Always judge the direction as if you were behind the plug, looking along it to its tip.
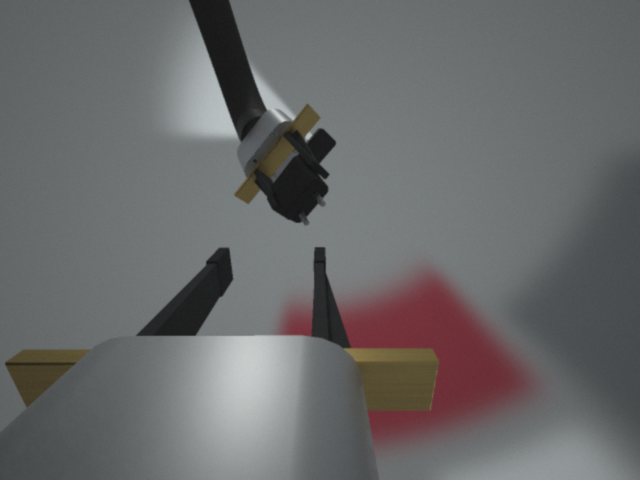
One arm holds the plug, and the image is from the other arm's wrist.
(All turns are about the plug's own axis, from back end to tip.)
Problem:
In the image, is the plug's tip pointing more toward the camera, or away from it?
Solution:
toward
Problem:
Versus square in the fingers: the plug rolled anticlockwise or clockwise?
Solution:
clockwise
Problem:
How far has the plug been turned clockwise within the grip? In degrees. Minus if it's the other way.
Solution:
4
